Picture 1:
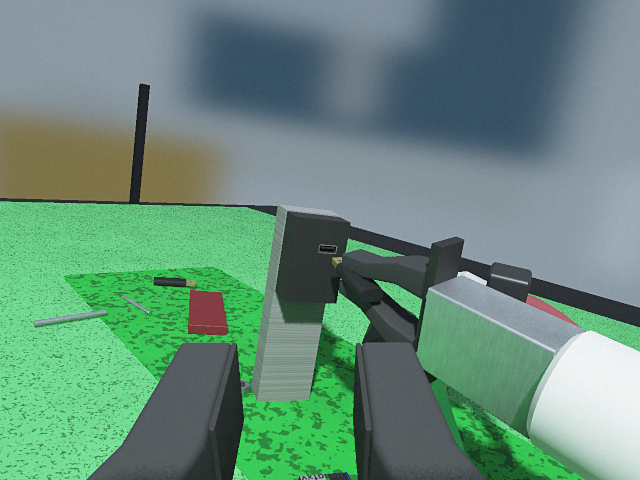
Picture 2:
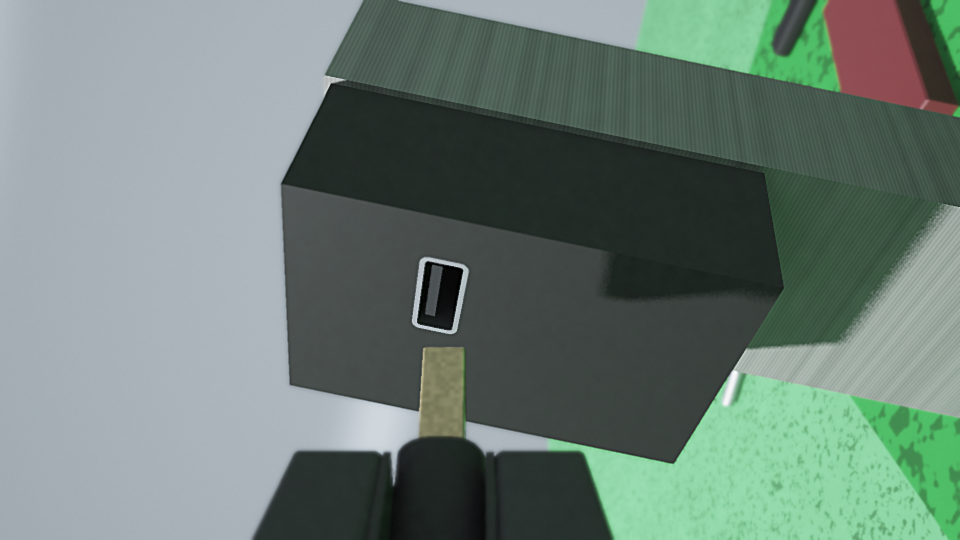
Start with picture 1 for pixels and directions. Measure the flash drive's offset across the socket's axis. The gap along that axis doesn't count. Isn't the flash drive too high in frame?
No
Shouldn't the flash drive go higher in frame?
Yes
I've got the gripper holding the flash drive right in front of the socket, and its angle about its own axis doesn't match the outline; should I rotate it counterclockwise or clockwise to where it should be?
Rotate it 8° clockwise.
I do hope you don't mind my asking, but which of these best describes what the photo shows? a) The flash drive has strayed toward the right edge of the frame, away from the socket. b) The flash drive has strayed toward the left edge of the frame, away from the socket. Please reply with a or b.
a
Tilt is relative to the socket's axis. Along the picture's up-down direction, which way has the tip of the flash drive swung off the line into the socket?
Upward
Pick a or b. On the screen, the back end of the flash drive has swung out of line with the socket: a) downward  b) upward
a
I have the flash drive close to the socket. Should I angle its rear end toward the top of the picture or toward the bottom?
Top
